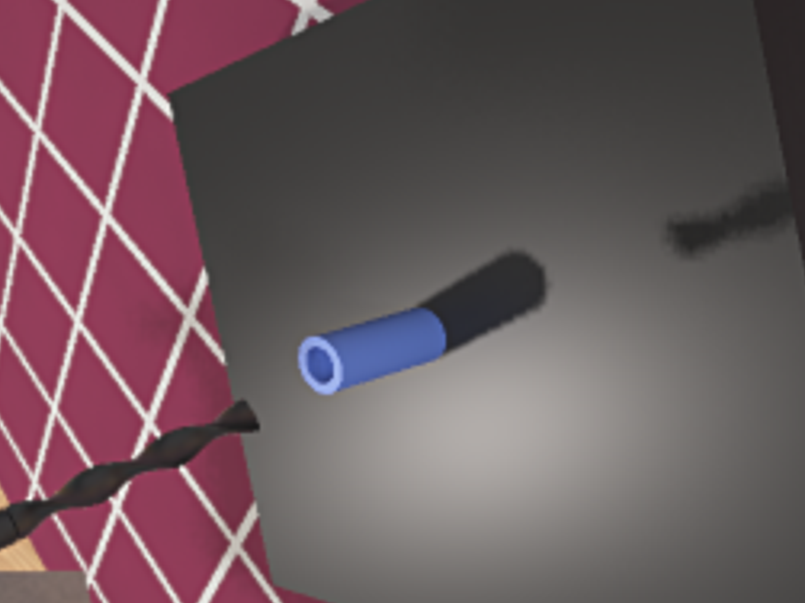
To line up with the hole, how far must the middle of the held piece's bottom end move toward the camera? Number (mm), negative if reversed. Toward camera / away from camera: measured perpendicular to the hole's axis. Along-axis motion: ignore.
-5.0
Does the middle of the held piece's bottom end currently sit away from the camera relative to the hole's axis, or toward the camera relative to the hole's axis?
toward
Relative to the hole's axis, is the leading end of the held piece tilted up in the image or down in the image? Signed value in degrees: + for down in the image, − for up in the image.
-7
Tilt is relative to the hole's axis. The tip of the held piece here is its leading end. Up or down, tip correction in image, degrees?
Down 7°
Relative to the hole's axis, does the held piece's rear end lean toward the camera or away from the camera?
away
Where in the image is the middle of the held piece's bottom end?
[250, 414]
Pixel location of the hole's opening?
[319, 365]
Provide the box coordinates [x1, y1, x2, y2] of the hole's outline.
[305, 346, 334, 384]
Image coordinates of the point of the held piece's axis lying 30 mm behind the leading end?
[70, 497]
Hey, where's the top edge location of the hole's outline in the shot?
[312, 347]
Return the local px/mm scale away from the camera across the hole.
4.3
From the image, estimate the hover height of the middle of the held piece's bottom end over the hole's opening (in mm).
18.7 mm
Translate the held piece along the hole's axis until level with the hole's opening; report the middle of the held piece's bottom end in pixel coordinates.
[350, 383]
